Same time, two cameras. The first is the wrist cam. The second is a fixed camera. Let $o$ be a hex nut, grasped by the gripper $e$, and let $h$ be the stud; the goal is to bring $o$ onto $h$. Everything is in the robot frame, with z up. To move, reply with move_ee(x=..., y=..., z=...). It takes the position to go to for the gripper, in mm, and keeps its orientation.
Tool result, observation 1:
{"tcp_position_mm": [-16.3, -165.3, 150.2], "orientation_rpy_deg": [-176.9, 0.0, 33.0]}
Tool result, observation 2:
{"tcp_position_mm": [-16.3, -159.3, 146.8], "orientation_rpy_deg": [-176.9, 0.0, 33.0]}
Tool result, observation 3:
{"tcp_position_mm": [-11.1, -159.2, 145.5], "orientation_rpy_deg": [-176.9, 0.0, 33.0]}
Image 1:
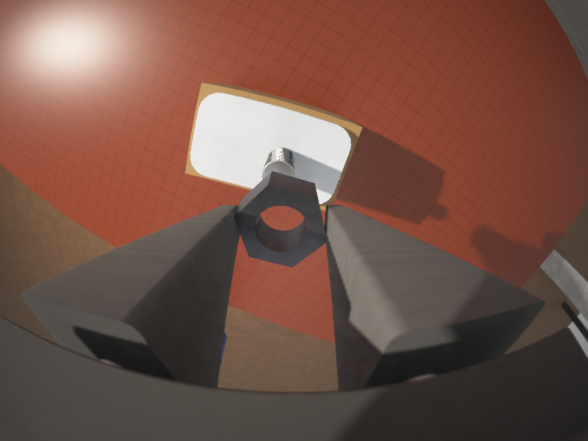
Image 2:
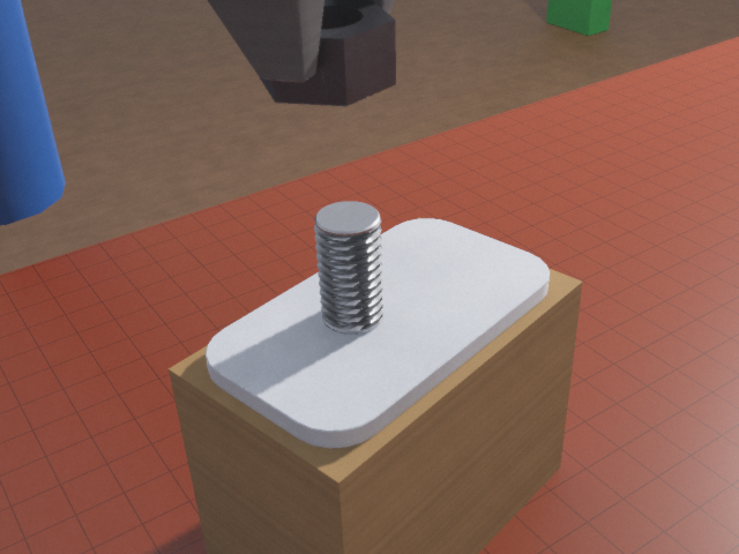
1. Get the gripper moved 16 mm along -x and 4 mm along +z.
move_ee(x=-27.1, y=-159.2, z=149.5)
